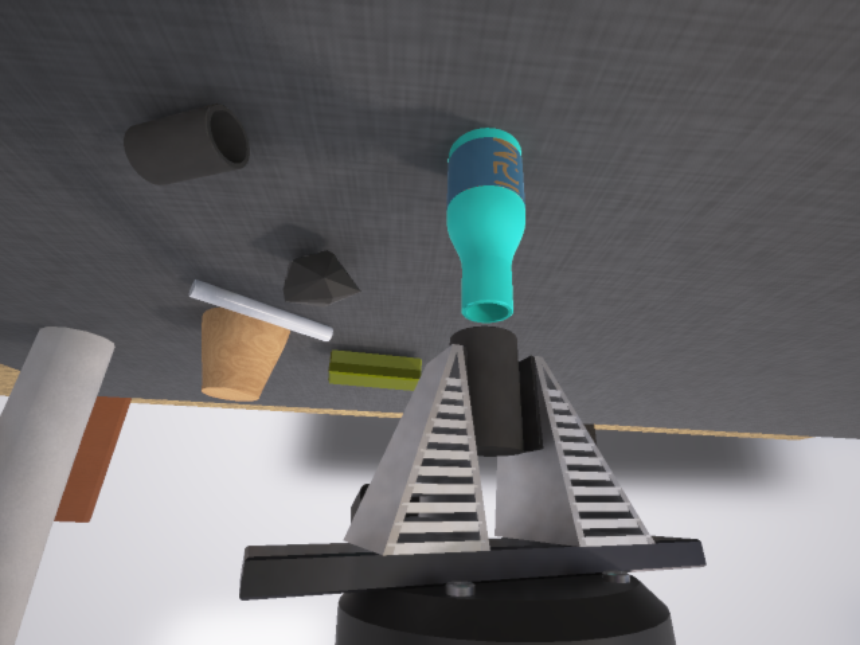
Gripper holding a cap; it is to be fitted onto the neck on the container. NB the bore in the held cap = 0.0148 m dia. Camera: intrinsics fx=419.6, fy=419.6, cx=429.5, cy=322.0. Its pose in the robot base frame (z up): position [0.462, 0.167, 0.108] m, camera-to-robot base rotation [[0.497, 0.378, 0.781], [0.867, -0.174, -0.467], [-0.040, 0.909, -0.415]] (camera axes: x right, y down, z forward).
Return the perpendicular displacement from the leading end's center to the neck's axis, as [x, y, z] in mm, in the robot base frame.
[-1.1, 1.8, 0.0]
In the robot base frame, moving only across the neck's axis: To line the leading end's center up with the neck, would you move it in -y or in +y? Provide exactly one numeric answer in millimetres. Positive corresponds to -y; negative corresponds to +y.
-1.8
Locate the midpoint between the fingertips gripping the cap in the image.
(483, 360)
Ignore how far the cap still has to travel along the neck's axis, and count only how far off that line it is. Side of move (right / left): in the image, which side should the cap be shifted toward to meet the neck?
Right
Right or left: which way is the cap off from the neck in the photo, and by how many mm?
Left, 1.3 mm
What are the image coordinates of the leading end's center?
(483, 339)
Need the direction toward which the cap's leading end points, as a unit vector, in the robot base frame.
[0.00, -0.01, -1.00]
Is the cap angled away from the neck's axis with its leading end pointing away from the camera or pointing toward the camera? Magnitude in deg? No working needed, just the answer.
0 degrees
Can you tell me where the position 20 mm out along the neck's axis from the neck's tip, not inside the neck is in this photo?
(488, 383)
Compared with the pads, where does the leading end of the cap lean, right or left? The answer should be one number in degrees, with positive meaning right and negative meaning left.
+2
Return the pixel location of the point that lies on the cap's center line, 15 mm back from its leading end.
(484, 393)
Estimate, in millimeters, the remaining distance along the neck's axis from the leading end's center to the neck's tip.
7.2 mm
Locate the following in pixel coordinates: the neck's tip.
(487, 312)
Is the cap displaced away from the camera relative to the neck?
Yes
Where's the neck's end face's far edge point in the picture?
(487, 323)
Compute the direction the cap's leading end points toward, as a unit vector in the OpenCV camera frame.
[0.03, -0.91, 0.42]
